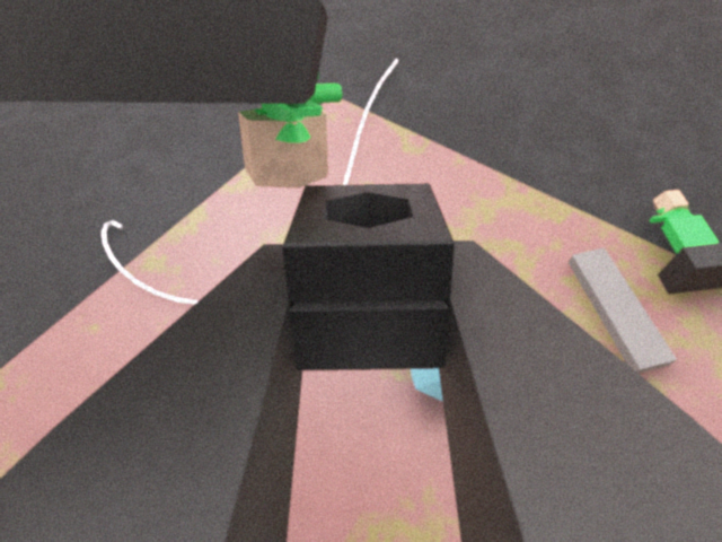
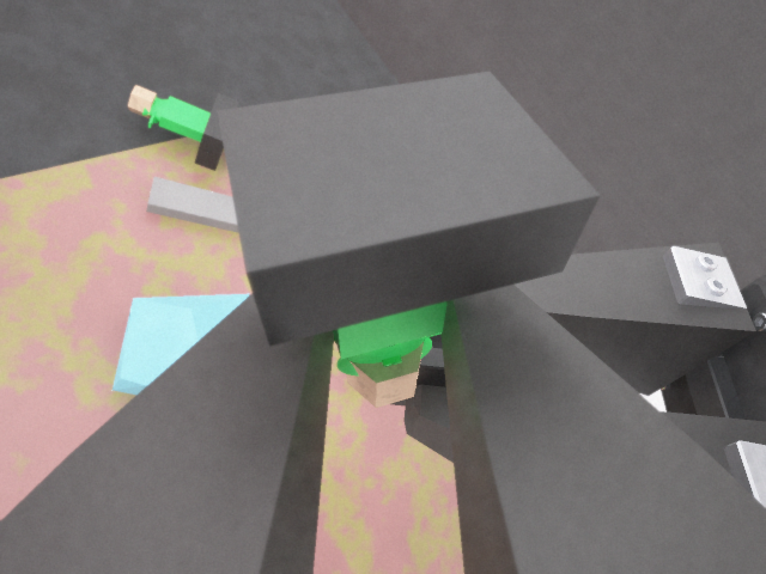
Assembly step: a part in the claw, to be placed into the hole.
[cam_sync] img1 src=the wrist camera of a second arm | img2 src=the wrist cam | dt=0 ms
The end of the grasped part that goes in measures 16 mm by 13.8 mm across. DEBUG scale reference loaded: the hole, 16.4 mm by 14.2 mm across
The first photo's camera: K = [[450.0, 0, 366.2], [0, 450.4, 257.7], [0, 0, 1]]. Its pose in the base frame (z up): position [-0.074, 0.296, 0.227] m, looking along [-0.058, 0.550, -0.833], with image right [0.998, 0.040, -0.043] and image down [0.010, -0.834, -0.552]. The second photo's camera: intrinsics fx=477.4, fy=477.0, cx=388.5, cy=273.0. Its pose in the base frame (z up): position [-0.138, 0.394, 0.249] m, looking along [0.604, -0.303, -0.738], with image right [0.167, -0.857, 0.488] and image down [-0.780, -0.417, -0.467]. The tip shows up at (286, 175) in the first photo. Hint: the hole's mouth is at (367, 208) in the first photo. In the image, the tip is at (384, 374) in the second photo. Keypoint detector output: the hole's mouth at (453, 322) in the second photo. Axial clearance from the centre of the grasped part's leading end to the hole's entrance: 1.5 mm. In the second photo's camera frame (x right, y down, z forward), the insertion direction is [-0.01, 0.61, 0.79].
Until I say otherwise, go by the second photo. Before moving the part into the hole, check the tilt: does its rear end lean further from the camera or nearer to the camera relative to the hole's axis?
further
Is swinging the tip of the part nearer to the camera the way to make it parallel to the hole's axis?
no
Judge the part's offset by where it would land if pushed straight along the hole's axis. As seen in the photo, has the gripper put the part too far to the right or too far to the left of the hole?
It has put it too far to the left.
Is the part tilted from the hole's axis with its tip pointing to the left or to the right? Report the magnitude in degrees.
1 deg left
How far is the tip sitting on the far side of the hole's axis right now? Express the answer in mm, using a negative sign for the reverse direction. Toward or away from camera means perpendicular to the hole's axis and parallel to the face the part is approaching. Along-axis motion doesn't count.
-15.8
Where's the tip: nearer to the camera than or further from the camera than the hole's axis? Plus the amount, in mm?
15.8 mm nearer
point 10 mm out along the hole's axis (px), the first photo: (366, 147)
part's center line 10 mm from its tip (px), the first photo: (282, 121)
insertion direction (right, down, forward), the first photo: [0.02, 0.89, 0.46]
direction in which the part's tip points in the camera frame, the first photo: [-0.01, 0.88, 0.47]
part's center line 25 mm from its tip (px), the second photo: (387, 304)
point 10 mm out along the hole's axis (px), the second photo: (458, 297)
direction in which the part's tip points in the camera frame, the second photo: [-0.03, 0.63, 0.77]
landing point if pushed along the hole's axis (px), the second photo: (384, 377)
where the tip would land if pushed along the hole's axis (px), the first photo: (287, 183)
